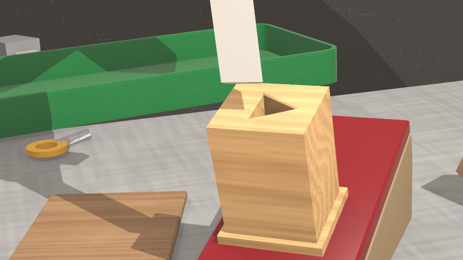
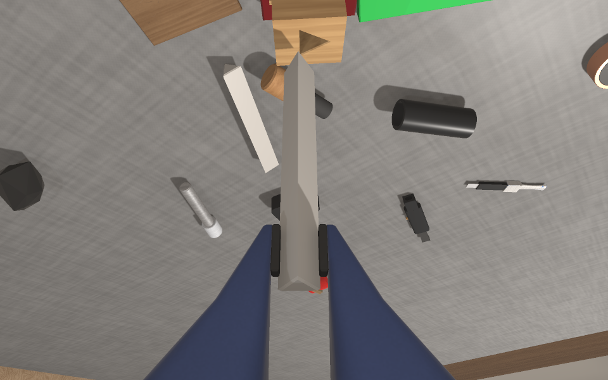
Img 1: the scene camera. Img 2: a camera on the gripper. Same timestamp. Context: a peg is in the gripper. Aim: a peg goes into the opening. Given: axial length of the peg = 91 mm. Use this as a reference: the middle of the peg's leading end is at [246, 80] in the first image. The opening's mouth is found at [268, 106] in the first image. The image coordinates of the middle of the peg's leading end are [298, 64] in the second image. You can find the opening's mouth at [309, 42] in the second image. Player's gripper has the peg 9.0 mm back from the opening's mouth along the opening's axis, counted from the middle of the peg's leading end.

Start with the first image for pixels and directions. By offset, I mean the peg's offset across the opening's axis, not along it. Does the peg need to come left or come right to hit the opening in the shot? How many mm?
Right, 5 mm
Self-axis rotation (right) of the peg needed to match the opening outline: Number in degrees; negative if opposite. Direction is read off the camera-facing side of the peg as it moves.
+29
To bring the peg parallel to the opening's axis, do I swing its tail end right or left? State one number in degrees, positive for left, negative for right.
+1
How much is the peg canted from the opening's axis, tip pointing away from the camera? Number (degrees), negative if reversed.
-12
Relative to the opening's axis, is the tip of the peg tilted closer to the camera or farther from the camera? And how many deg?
closer, 12°
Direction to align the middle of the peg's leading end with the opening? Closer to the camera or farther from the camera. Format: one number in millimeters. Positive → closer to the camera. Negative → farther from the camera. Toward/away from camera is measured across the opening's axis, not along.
0
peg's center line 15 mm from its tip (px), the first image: [239, 26]
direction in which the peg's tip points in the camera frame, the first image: [0.13, 0.93, 0.33]
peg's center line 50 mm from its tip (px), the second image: [298, 167]
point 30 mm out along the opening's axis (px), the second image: [314, 107]
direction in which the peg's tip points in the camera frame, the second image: [0.00, -0.84, 0.54]
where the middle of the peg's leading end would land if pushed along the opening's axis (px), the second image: [297, 46]
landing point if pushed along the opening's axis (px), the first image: [250, 108]
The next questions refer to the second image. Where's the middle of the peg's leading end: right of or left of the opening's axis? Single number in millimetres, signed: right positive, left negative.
-5
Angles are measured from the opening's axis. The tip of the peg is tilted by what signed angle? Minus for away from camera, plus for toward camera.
-11°
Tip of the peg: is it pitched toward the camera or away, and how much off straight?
Away, 11°
